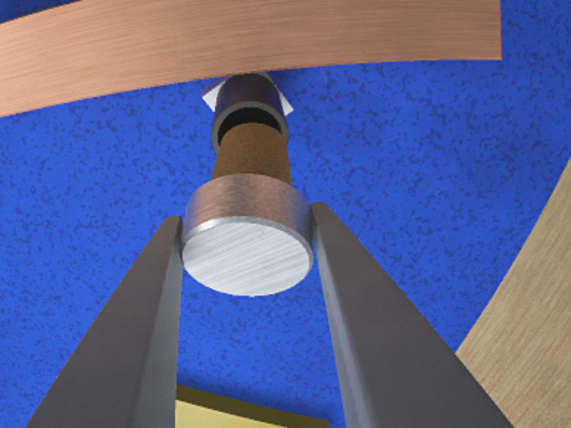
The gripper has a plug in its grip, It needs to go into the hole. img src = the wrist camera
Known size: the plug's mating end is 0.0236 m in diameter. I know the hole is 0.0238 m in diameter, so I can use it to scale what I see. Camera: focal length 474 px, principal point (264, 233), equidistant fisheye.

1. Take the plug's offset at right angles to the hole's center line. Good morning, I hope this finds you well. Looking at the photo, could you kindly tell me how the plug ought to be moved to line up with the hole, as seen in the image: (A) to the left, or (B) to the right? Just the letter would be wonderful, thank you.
A
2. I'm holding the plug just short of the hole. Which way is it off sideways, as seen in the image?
Right.
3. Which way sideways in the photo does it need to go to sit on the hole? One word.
left
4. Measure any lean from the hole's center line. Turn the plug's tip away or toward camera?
away
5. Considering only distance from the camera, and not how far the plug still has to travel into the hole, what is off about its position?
It is too close to the camera
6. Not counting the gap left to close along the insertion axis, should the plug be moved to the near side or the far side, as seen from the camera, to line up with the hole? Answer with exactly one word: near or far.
far
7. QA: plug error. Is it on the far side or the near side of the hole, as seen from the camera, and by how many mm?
Near side, 8.2 mm
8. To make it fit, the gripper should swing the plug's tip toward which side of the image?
Left
